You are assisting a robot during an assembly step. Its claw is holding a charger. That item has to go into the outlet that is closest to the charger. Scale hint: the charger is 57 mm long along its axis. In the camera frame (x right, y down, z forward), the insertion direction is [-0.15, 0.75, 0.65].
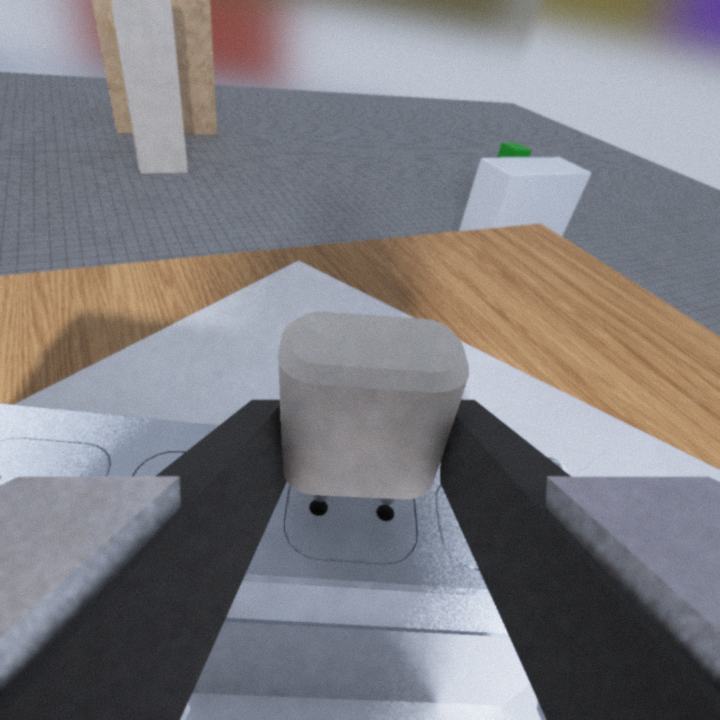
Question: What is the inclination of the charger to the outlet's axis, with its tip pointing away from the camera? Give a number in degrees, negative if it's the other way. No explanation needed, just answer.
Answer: +1
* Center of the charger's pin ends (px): [353, 497]
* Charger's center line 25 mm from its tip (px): [361, 441]
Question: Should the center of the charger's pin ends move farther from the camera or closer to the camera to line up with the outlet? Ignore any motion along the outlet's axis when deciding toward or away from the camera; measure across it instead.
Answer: Closer
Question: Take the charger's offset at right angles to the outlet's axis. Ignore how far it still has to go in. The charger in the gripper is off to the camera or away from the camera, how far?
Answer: Away from the camera, 2.9 mm.
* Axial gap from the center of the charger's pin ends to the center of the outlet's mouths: 1.8 mm
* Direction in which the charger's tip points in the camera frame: [-0.09, 0.75, 0.65]
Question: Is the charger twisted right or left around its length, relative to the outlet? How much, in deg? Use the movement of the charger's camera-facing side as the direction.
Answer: 0°
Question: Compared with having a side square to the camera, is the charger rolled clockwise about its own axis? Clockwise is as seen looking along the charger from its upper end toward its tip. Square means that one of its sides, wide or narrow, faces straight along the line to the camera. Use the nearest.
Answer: No
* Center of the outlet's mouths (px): [352, 510]
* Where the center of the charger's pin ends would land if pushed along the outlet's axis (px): [353, 500]
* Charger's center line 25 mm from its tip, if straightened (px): [367, 441]
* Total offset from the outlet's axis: 3.0 mm
